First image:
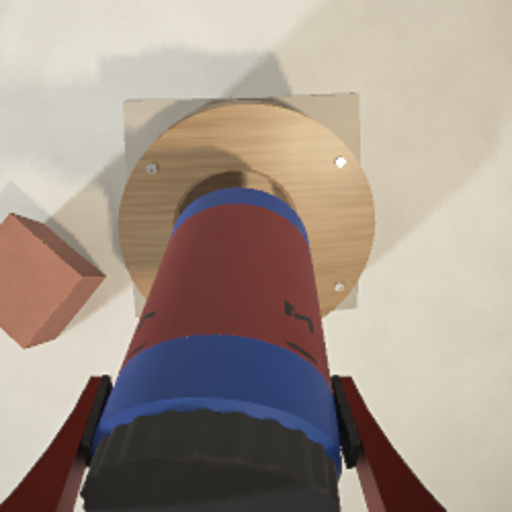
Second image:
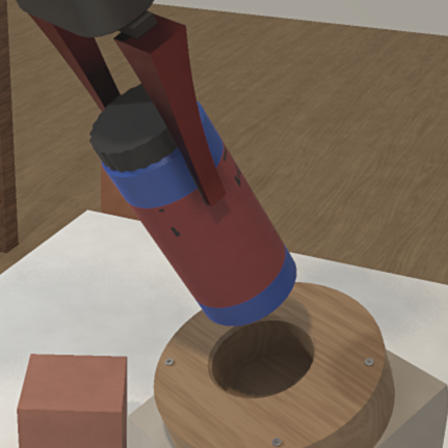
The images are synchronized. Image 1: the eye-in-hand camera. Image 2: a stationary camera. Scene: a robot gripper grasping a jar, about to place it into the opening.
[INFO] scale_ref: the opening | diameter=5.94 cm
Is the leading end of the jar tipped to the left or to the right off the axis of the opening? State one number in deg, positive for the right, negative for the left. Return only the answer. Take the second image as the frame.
10
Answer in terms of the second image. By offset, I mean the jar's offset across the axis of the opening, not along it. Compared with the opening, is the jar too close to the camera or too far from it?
Too far
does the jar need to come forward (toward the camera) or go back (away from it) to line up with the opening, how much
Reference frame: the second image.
forward, 3.1 mm
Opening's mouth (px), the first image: [236, 228]
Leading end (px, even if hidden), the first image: [239, 247]
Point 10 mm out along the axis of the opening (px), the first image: [236, 234]
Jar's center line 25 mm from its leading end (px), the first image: [236, 279]
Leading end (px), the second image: [250, 288]
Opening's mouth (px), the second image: [261, 355]
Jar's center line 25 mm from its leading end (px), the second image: [230, 257]
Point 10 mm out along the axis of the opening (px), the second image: [257, 343]
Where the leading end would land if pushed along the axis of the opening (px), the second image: [270, 348]
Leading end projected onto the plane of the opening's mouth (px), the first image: [236, 215]
